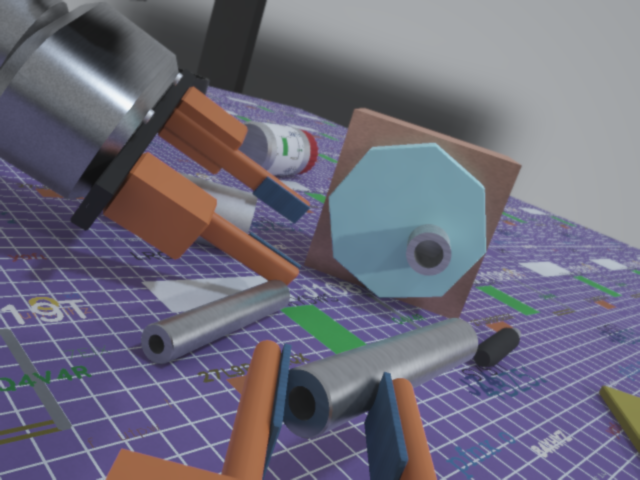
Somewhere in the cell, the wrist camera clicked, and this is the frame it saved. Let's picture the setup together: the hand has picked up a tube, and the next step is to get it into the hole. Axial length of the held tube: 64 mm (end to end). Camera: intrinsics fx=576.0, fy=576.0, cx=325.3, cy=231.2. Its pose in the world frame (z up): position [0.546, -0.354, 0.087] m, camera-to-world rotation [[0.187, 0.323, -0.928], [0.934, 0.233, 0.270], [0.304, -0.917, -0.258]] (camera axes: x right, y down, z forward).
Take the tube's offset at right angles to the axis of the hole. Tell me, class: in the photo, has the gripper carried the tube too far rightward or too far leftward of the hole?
It has carried it too far rightward.
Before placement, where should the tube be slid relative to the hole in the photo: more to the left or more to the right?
It should be slid more to the left.
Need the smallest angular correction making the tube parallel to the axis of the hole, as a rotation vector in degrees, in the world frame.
[1, 2, 27]
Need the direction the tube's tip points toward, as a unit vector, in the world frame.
[-0.66, 0.75, -0.04]
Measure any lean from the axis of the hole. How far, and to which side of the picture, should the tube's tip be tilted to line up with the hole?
25° to the left
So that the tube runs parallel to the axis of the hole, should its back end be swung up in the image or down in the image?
down
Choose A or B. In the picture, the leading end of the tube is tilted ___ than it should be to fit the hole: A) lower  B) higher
A
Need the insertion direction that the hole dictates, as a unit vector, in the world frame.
[-0.93, 0.37, 0.00]
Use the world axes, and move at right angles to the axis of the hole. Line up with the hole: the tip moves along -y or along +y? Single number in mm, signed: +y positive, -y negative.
-6
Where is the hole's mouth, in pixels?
(428, 254)
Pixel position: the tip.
(456, 340)
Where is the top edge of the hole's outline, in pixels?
(429, 240)
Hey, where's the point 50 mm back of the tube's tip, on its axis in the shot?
(349, 383)
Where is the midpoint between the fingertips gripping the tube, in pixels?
(328, 384)
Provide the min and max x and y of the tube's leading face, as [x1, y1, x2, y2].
[435, 318, 478, 363]
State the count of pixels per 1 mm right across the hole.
2.6
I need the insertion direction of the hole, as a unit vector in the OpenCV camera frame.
[0.17, -0.21, 0.96]
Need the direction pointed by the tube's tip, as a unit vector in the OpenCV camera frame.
[0.57, 0.00, 0.82]
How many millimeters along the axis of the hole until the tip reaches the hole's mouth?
Hard to tell when looking along the axis: roughly 67 to 91 mm. A side view would settle it.
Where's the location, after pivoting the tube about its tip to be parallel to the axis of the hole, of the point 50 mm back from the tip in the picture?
(470, 459)
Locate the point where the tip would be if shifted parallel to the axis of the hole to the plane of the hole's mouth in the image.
(445, 254)
